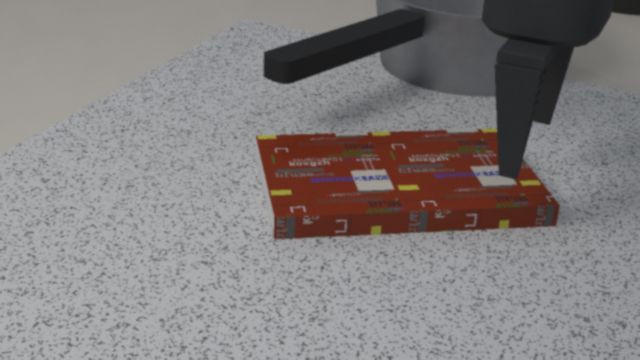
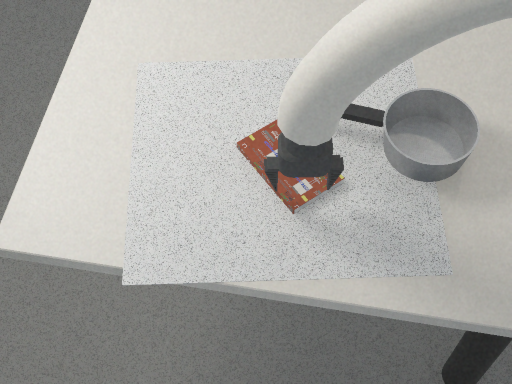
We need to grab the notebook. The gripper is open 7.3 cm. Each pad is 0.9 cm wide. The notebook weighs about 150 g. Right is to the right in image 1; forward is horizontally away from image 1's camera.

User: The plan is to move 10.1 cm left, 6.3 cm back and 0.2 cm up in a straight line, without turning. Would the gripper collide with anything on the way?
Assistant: No.
